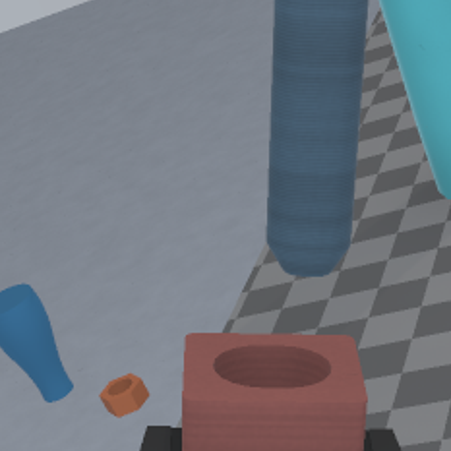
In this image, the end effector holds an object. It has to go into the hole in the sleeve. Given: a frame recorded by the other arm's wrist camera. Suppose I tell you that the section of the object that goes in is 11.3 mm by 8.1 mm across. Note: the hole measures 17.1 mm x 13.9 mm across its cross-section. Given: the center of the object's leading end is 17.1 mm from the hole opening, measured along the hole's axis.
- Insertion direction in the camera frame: [-0.02, 0.88, 0.47]
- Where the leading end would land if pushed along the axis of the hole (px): (301, 382)

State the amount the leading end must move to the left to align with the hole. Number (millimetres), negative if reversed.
4
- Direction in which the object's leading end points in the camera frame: [-0.02, 0.84, 0.54]
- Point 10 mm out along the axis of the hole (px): (275, 301)
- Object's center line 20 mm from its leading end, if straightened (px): (314, 121)
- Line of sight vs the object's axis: 64.3 degrees

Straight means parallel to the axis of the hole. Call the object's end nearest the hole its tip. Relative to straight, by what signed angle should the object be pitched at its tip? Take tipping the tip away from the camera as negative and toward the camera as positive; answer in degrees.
+4.3°

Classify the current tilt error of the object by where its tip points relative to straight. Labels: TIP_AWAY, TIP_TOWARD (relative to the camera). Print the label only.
TIP_AWAY
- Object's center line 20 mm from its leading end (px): (314, 124)
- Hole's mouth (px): (272, 366)
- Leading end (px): (307, 268)

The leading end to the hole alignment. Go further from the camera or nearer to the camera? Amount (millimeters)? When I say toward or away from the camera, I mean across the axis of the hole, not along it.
Further, 5 mm

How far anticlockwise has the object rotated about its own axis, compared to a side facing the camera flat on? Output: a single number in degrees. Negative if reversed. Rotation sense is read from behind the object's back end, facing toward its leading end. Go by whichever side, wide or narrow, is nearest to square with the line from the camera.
-0.9

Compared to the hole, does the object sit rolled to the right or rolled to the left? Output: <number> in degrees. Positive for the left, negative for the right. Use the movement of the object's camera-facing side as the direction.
5.6
